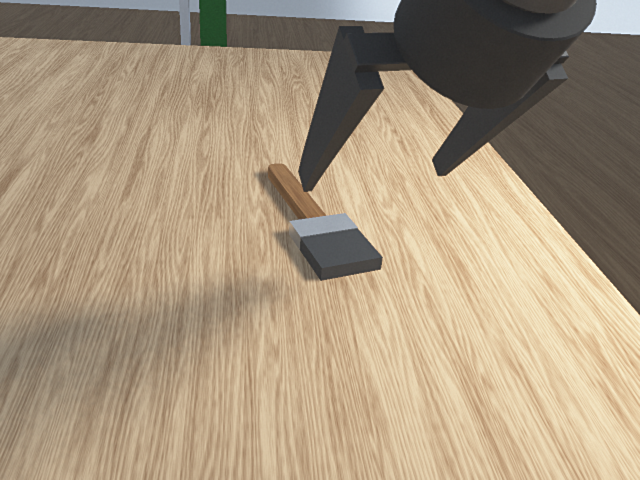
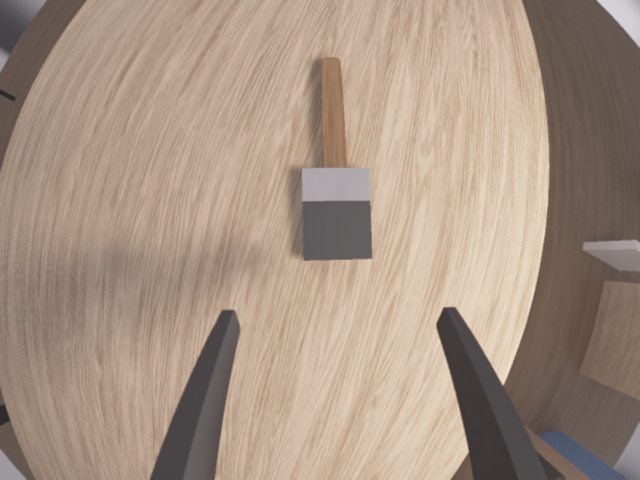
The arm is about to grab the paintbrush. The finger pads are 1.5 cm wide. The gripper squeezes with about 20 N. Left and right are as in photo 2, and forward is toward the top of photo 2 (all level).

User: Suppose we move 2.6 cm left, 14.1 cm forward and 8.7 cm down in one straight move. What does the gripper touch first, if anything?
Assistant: Nothing
